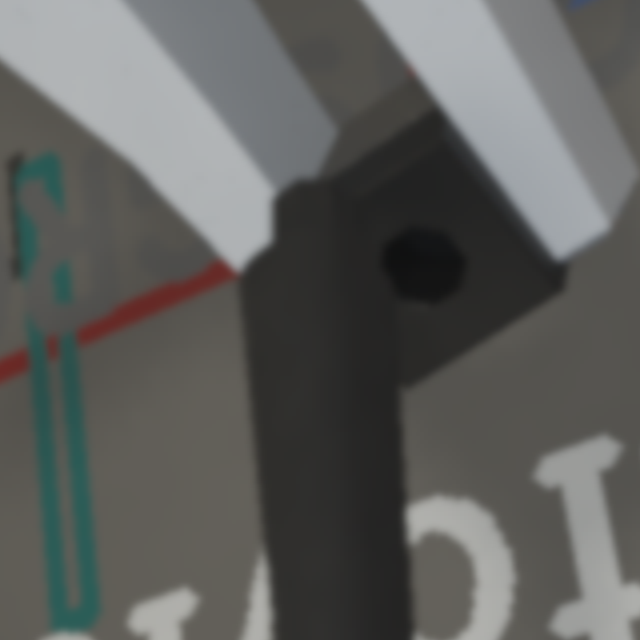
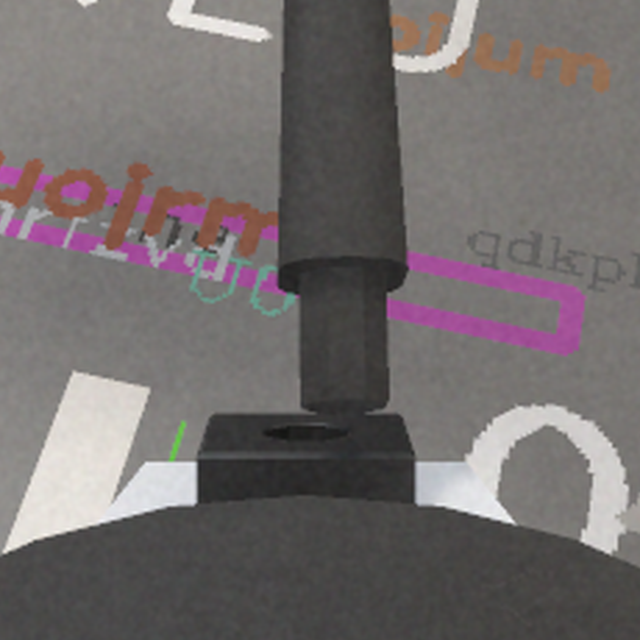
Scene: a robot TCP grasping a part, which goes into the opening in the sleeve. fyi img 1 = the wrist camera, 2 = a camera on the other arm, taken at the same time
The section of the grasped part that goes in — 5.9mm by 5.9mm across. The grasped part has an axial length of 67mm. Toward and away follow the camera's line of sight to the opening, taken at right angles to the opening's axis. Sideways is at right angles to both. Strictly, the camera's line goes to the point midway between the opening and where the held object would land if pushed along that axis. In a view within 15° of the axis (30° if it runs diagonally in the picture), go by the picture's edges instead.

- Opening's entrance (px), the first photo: (422, 267)
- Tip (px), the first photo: (310, 209)
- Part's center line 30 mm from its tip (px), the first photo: (334, 509)
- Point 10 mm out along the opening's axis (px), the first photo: (402, 326)
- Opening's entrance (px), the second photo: (306, 431)
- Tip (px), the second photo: (344, 406)
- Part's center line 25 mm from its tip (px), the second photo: (336, 61)
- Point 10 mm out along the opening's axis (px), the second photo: (306, 296)
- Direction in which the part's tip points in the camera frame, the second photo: [0.02, 0.97, -0.25]
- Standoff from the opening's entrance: 3.6 mm
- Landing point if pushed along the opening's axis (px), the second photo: (344, 458)
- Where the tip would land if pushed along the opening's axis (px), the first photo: (319, 190)

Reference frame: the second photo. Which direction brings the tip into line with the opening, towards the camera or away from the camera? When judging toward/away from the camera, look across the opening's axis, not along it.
Away

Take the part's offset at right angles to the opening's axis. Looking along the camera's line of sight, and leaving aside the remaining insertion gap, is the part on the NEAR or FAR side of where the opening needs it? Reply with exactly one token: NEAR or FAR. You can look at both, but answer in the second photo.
NEAR

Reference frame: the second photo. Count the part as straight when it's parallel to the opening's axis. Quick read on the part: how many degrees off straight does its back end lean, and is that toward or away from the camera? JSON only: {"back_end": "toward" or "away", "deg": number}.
{"back_end": "away", "deg": 20}

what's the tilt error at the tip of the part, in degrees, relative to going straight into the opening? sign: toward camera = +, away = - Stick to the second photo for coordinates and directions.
+20°

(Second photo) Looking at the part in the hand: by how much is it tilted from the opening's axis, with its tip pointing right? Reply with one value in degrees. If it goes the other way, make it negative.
1

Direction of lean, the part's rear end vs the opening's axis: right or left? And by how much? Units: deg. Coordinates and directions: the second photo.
Left, 1°
